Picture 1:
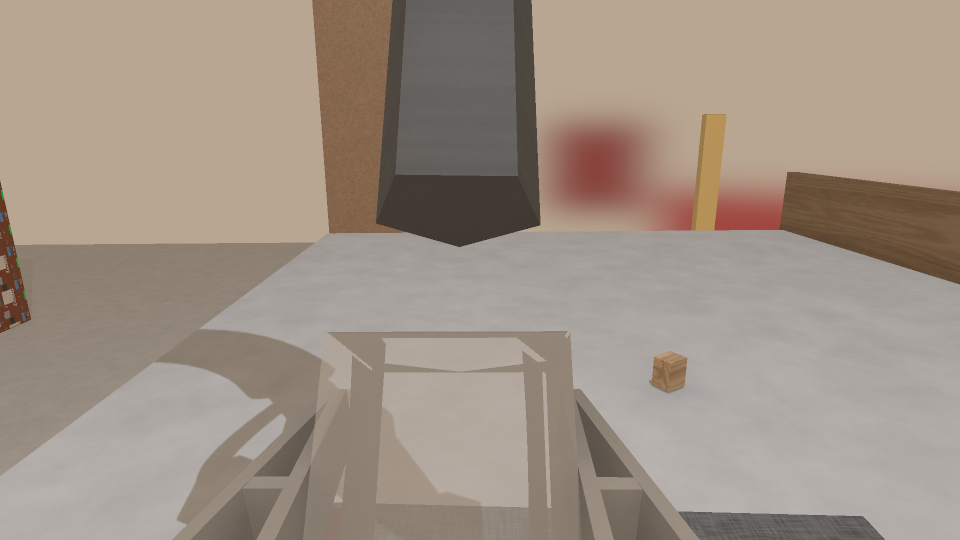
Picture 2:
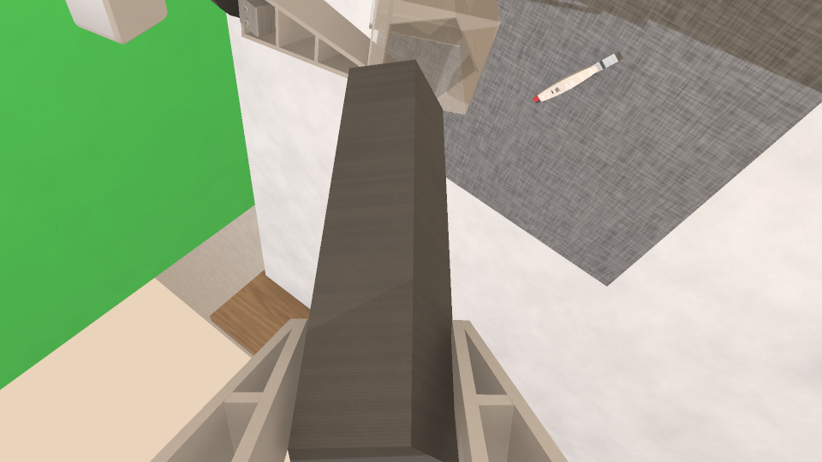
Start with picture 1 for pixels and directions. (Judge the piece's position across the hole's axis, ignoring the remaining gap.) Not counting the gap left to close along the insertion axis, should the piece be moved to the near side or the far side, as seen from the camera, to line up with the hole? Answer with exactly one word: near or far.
far
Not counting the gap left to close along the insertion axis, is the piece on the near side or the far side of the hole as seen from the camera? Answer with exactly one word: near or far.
near
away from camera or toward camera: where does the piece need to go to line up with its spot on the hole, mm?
away from camera, 14.0 mm
